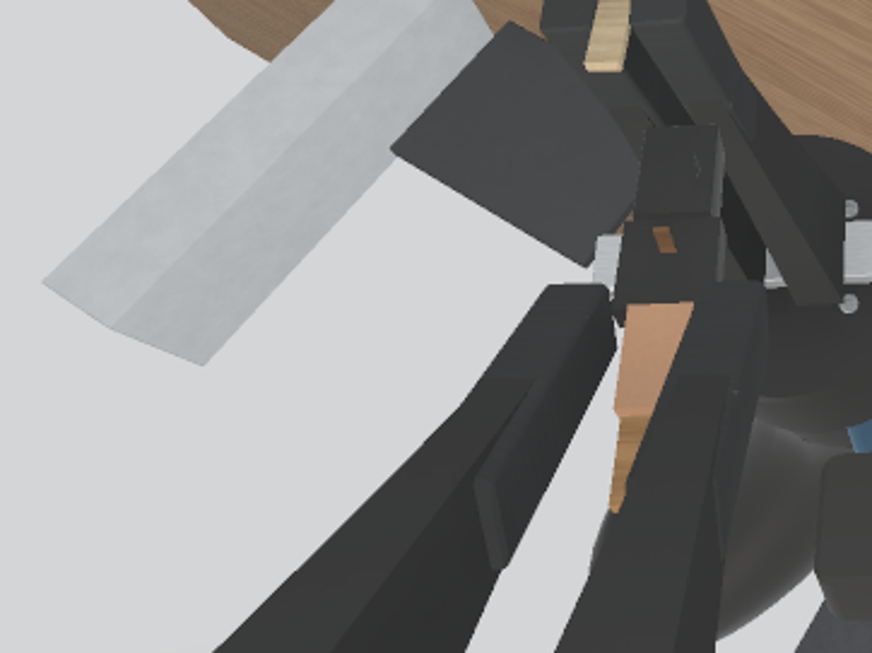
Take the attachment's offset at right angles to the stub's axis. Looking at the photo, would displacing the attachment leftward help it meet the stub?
Yes

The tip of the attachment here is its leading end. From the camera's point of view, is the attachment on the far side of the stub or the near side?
The far side

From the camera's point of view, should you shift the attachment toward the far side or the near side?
The near side

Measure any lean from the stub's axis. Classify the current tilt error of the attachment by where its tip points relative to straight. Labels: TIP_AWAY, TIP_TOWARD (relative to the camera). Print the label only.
TIP_AWAY

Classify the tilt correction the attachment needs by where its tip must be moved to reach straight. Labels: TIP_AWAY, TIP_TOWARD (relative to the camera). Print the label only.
TIP_TOWARD

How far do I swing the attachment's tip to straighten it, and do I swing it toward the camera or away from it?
2°, toward the camera
